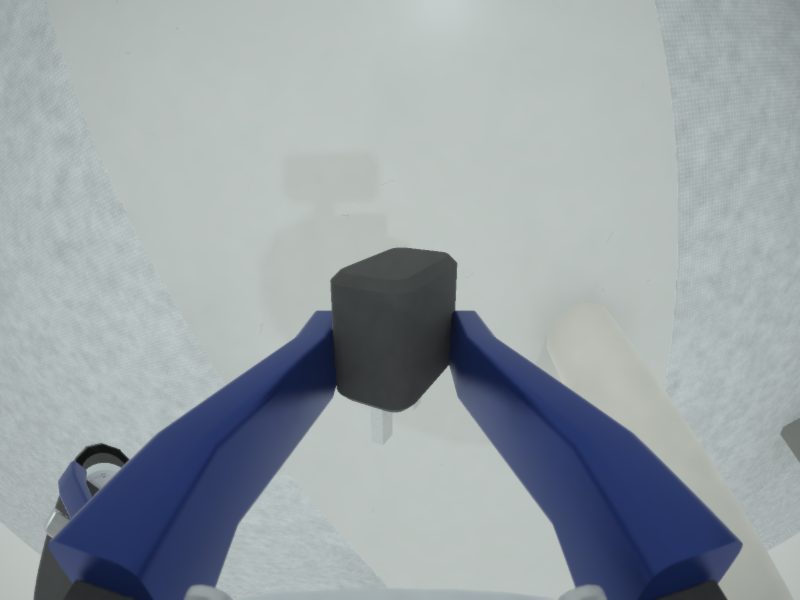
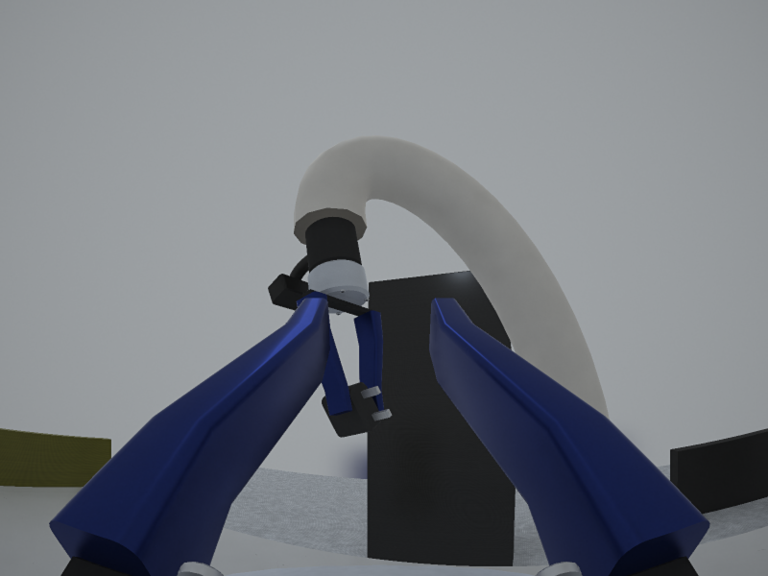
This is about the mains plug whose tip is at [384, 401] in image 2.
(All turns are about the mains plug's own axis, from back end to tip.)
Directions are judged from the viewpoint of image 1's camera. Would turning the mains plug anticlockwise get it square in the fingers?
yes
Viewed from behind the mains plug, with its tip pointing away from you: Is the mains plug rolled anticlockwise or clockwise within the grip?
clockwise
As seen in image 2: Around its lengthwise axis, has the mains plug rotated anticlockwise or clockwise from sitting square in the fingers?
anticlockwise
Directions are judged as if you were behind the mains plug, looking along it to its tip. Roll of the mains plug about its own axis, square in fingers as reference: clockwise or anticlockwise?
clockwise
